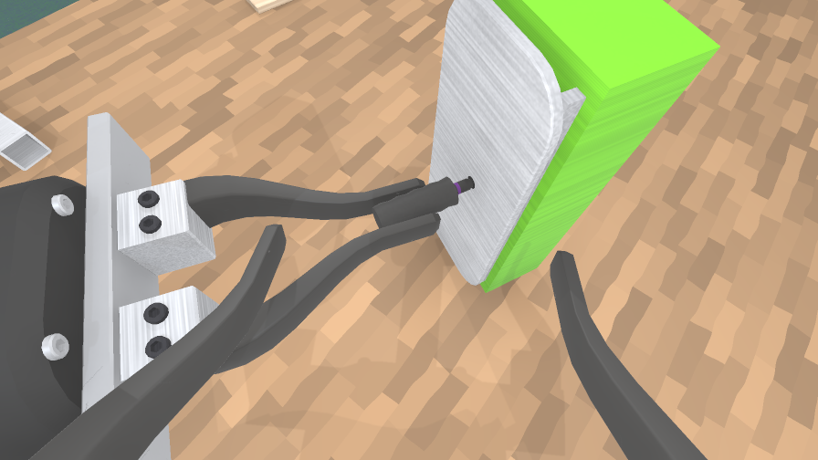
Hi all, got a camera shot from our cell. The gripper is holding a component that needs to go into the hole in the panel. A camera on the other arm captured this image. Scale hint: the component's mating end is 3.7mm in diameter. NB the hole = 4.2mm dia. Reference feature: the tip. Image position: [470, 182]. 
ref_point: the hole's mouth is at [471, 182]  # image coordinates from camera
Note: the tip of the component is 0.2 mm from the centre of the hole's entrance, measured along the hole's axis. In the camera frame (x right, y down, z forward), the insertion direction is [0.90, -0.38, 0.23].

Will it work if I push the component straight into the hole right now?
Yes. It's lined up and straight, so guide it straight in.
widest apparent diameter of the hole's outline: 14 px
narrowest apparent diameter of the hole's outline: 6 px
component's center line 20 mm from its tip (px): [411, 207]
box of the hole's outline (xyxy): [467, 175, 474, 188]
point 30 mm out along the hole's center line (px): [380, 219]
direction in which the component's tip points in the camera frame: [0.90, -0.38, 0.22]
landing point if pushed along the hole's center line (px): [471, 182]
